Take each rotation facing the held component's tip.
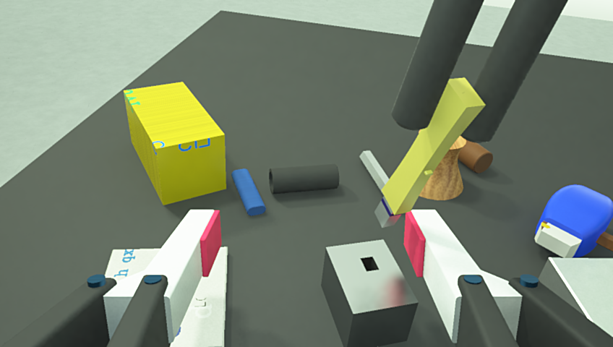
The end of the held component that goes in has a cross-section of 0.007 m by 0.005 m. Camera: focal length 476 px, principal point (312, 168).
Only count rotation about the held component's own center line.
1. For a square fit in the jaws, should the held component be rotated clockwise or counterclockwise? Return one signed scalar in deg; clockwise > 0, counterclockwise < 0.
-24
